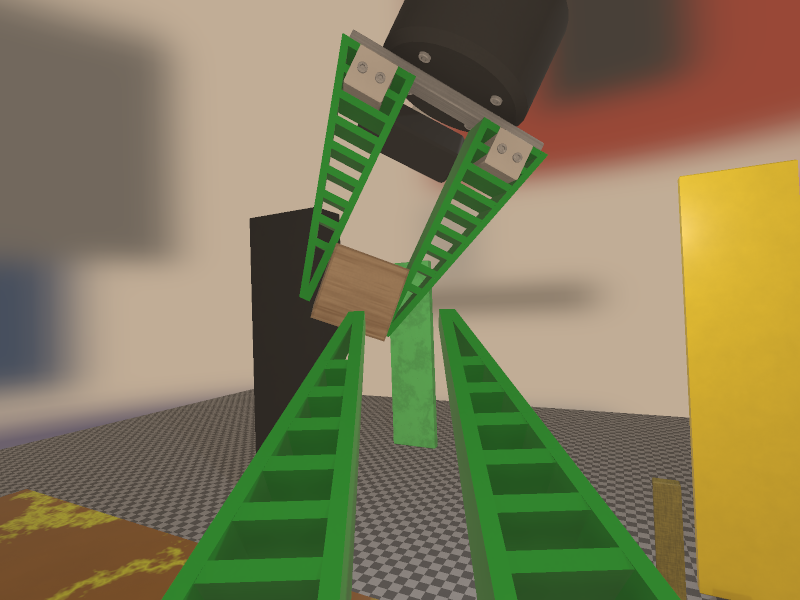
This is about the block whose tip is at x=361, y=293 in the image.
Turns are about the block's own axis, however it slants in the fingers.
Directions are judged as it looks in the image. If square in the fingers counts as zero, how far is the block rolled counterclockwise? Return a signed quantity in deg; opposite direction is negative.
6
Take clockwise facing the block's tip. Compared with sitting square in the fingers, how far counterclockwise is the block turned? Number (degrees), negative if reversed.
6
